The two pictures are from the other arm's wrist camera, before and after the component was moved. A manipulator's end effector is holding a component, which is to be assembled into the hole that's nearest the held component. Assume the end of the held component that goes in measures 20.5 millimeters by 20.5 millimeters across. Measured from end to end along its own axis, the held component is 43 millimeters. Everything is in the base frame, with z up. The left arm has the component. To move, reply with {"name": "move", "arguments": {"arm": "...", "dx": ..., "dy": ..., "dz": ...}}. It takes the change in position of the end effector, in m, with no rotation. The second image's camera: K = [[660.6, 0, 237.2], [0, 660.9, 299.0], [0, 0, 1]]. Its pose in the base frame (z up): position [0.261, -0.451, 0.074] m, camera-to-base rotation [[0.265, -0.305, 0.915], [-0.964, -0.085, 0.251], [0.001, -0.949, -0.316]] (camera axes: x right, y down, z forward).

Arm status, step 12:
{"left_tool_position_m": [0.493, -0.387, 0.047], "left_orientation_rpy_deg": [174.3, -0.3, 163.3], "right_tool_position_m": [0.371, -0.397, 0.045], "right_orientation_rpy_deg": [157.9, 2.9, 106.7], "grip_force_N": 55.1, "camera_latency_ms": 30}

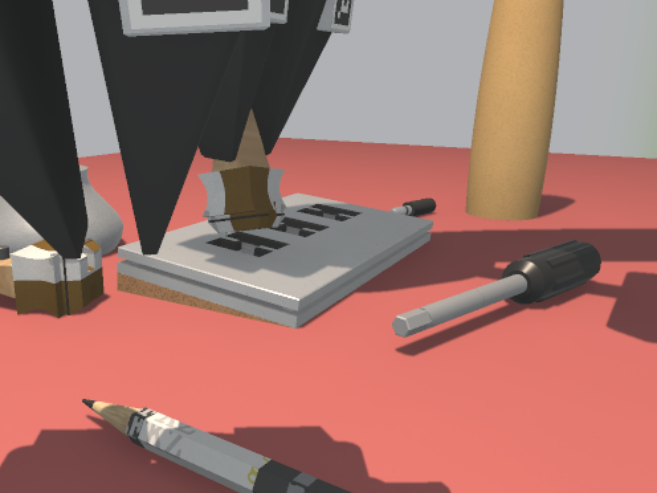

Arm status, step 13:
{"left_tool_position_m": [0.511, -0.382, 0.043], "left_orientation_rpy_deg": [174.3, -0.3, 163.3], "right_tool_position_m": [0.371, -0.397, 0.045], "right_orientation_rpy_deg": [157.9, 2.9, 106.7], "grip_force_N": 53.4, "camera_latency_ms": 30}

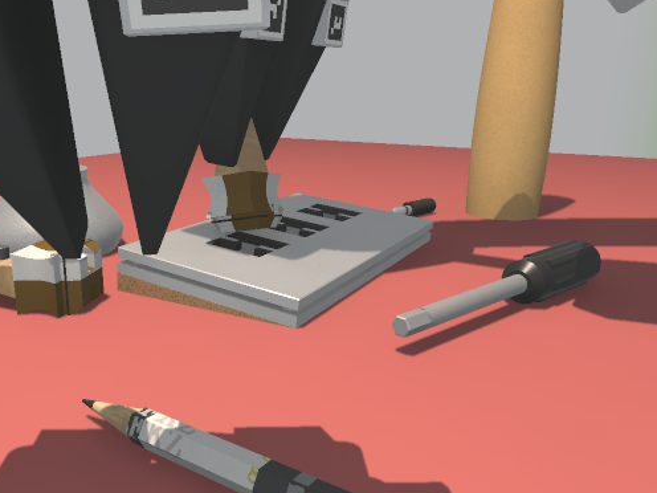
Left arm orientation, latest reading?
[174.3, -0.3, 163.3]
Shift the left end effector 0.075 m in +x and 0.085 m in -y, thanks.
{"name": "move", "arguments": {"arm": "left", "dx": 0.075, "dy": -0.085, "dz": 0.000}}
